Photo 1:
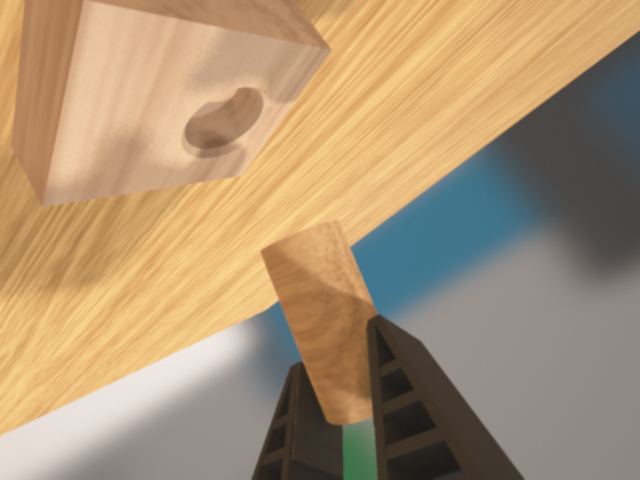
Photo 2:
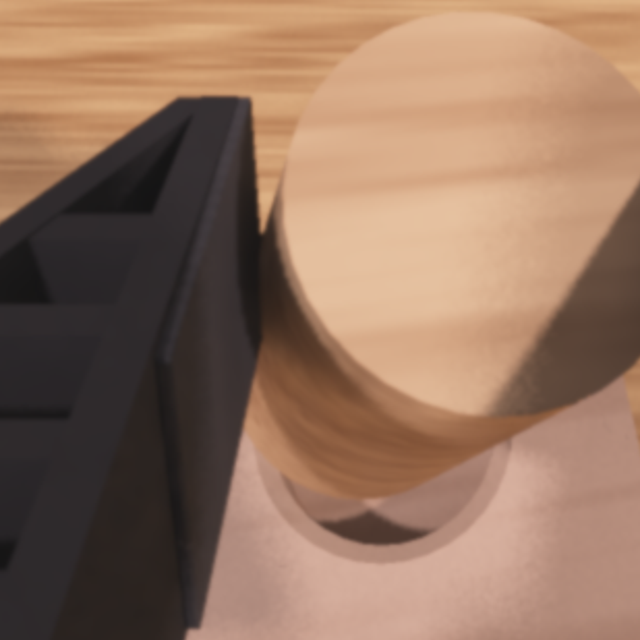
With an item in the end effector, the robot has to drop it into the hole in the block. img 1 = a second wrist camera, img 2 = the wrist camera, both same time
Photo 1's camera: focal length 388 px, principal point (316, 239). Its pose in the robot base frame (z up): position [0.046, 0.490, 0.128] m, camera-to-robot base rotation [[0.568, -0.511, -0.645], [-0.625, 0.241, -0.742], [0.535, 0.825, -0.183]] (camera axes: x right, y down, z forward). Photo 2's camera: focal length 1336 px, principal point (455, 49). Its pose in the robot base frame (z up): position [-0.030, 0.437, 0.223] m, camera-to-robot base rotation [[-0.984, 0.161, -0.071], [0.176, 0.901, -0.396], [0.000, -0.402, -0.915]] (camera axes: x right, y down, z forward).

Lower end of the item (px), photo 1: (299, 236)
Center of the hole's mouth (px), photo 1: (229, 125)
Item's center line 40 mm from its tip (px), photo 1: (355, 374)
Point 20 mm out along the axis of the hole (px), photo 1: (263, 179)
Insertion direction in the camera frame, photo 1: [-0.53, -0.83, 0.18]
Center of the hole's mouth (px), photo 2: (383, 425)
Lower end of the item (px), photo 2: (362, 359)
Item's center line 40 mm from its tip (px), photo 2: (463, 237)
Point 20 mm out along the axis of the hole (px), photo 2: (373, 396)
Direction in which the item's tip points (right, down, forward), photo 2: [-0.22, 0.39, 0.89]
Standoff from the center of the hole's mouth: 39.4 mm
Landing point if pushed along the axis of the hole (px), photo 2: (384, 425)
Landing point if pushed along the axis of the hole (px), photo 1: (228, 125)

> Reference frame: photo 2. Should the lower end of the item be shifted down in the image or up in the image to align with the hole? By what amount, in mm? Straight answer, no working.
0.0 mm

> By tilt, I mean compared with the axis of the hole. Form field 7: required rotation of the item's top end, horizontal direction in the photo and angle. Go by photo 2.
Left, 12°
